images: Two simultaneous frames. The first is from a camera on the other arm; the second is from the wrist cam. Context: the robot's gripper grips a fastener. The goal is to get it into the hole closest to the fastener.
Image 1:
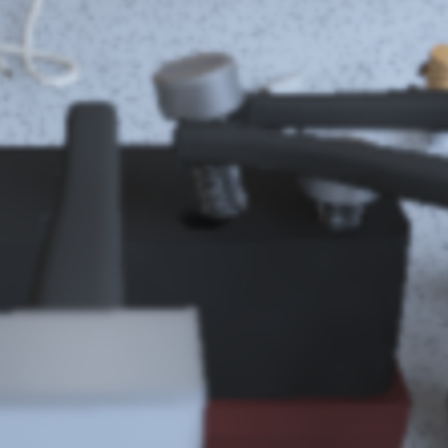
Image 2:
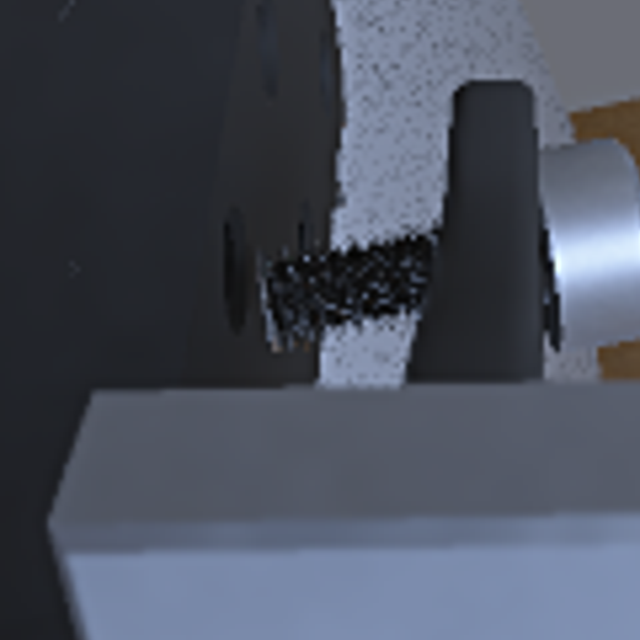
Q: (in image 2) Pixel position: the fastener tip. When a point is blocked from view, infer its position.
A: x=262, y=301

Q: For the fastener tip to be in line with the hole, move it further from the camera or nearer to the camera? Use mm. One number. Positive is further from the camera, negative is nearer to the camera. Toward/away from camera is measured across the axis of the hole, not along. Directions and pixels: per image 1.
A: 0.9

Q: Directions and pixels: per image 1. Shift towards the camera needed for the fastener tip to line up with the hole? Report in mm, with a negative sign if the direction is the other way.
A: -0.9

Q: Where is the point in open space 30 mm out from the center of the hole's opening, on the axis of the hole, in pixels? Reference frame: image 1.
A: x=201, y=96

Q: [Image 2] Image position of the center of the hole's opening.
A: x=236, y=269

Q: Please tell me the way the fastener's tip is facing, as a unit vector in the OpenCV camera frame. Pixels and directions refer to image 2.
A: [-0.98, 0.17, -0.09]

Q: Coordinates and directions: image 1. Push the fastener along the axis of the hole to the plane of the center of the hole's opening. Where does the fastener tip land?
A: x=224, y=220

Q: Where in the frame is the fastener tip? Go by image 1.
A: x=224, y=207

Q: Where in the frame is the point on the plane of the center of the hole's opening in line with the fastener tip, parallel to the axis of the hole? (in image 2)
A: x=228, y=302

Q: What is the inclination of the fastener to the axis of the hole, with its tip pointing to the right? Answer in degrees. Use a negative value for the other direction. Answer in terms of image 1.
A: 11

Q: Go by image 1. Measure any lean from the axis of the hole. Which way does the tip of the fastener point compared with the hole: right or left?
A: Right

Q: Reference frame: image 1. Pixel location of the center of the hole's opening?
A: x=202, y=218

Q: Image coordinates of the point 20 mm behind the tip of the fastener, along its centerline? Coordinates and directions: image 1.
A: x=207, y=128

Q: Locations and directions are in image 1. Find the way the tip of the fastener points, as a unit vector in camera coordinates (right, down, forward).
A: [0.25, 0.88, 0.40]

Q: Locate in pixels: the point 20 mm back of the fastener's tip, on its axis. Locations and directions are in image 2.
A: x=478, y=263
